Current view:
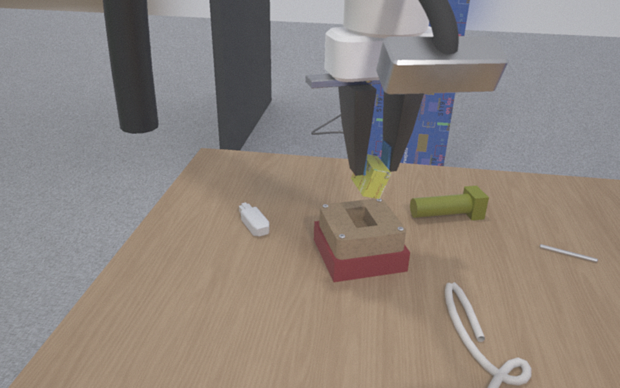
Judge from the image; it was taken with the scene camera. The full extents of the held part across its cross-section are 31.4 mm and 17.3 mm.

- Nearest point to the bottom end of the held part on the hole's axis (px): [363, 187]
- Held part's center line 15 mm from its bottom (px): [371, 174]
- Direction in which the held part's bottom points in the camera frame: [-0.33, 0.84, 0.43]
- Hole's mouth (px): [361, 216]
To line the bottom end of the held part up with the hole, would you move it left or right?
Left
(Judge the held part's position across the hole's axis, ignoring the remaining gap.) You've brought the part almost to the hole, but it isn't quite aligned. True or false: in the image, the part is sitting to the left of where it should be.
False
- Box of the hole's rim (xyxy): [344, 206, 378, 228]
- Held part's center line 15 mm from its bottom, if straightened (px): [365, 173]
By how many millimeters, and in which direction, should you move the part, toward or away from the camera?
3.2 mm away from the camera
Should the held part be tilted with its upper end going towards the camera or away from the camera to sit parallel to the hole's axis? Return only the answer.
Towards
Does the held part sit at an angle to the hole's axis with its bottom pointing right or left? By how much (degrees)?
18 degrees left
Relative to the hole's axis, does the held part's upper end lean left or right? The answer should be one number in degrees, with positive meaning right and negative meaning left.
18
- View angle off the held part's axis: 67 degrees
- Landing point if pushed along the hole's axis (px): [362, 218]
